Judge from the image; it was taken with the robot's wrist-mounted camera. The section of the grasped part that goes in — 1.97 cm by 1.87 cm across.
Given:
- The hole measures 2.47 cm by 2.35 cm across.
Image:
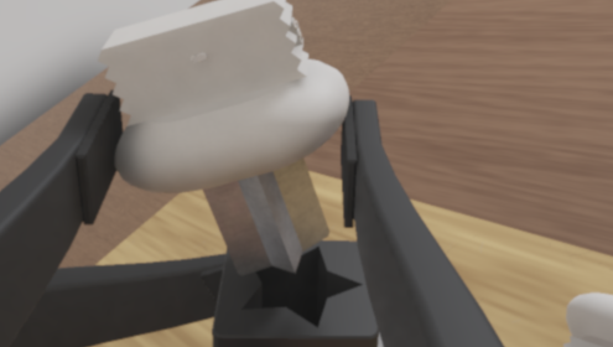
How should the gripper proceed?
Tilt the grasped part's rear end 18.3° to the right and 2.0° toward the viewer, pivoting on its tip. Shift the grasped part 0.34 cm to the right and 0.55 cm toward the viewer. Then slide it straight in.
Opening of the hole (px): (298, 283)
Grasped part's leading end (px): (281, 248)
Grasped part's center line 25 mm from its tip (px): (241, 143)
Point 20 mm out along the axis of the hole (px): (299, 199)
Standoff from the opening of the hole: 0.45 cm
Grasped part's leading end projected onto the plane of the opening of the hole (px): (281, 266)
